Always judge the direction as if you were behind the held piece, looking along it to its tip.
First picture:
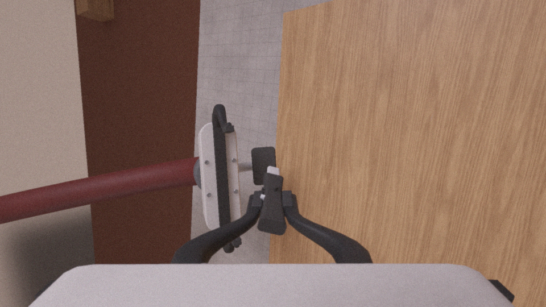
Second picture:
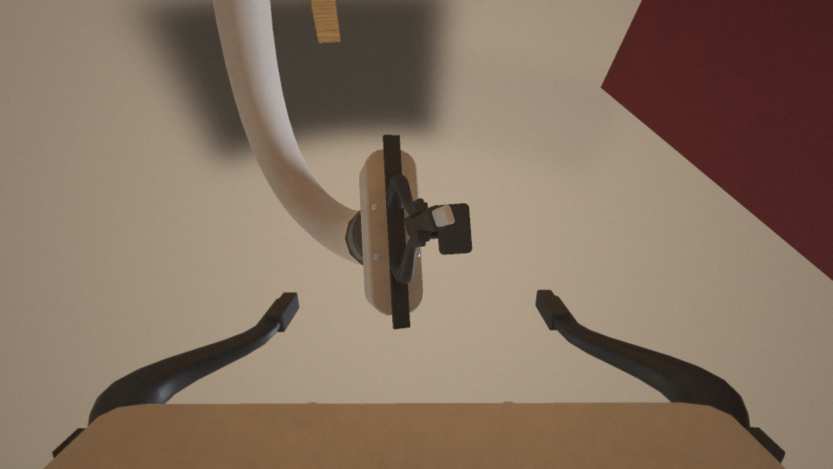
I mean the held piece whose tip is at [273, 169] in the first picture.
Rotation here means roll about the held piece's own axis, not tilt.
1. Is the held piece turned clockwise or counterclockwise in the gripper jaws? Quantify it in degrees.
Clockwise, 16 degrees

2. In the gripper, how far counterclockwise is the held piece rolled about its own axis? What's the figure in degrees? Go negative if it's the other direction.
-16
